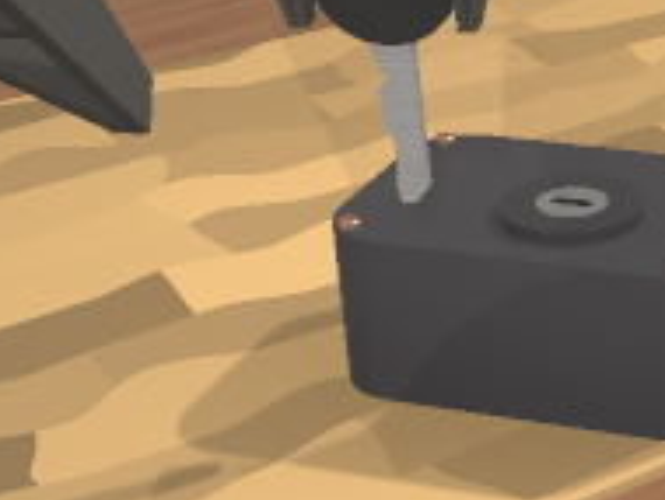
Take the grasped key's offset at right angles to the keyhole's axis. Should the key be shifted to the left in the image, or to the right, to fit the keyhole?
It should be shifted to the right.

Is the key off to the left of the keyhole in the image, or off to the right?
It's off to the left.

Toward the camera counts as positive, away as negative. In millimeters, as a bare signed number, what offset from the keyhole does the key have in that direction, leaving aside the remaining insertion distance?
6.9

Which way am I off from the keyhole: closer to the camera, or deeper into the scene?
Closer to the camera.

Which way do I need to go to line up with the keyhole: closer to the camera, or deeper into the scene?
Deeper into the scene.
